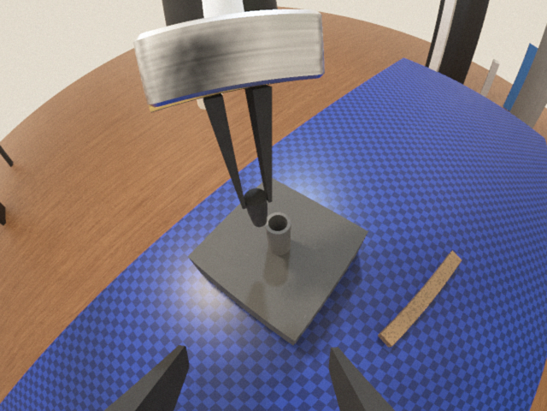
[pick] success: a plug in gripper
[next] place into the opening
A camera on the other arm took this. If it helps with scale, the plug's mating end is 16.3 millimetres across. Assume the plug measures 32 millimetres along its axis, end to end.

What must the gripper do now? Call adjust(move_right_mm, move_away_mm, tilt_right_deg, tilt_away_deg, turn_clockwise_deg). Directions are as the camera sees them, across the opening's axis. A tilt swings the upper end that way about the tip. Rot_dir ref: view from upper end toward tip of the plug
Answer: adjust(15.3, 2.8, 1, -1, 0)
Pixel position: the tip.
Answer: [259, 221]
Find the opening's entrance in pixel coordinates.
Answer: [277, 222]
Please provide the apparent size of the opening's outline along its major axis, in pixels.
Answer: 19
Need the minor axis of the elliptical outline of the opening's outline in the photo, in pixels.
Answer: 16
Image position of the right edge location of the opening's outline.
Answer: [287, 221]
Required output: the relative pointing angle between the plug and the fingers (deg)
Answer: 19
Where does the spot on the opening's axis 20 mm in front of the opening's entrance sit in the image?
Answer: [277, 209]
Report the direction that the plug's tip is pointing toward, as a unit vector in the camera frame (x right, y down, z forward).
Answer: [0.05, 0.59, 0.80]
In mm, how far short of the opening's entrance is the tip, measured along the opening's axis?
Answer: 10.6 mm
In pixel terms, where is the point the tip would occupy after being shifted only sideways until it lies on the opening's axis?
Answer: [277, 216]
